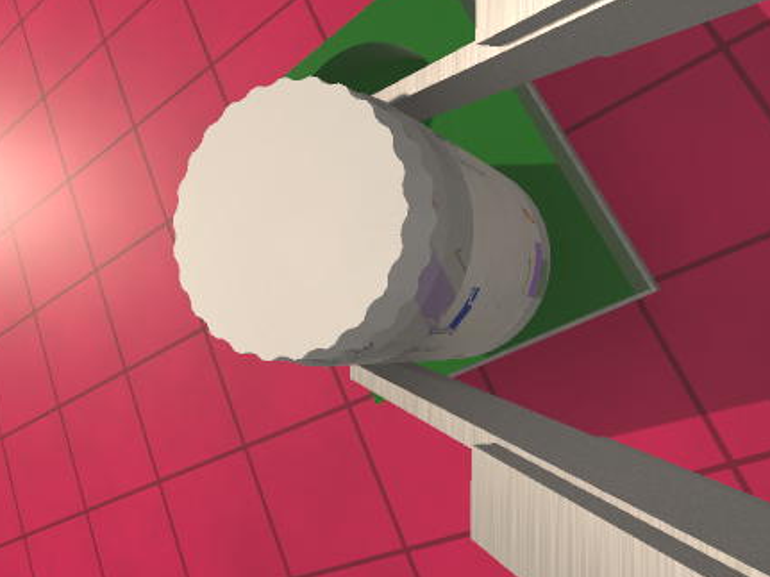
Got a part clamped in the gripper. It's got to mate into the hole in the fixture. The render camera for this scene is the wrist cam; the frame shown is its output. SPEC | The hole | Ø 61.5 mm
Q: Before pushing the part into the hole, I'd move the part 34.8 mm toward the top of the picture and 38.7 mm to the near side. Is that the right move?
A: No. That move goes the wrong way. Tilt the part's back end 6° toward the bottom of the picture, pivoting on its leading end. Shift the part 34.8 mm toward the top of the picture and 38.7 mm to the far side. Then slide it straight in.
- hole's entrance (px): (364,134)
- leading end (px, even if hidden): (449,259)
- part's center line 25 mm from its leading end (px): (413,250)
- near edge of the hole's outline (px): (451,142)
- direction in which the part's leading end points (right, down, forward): [0.61, 0.14, 0.78]
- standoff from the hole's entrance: 6.1 mm
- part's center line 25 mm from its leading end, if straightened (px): (412,260)
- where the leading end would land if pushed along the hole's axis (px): (456,258)
